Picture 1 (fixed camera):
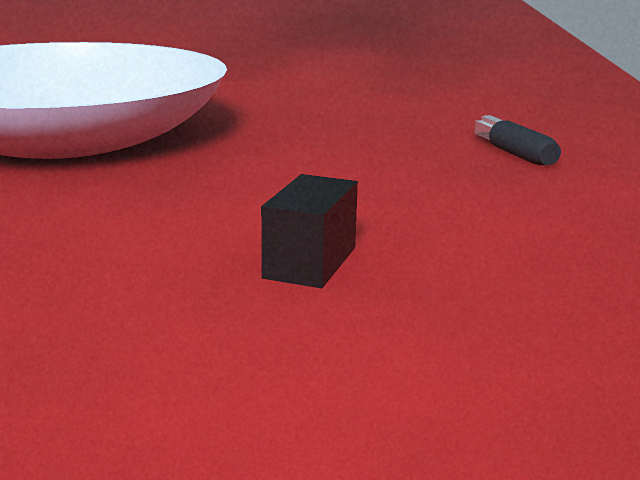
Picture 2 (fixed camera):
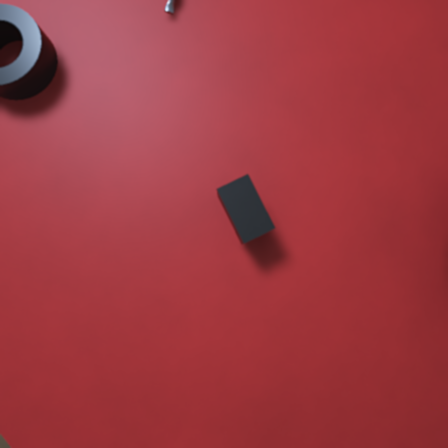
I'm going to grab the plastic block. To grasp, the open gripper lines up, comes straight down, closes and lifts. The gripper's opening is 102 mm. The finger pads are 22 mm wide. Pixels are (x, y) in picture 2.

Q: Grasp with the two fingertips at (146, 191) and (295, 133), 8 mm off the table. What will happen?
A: The fingers miss it, and close on air.
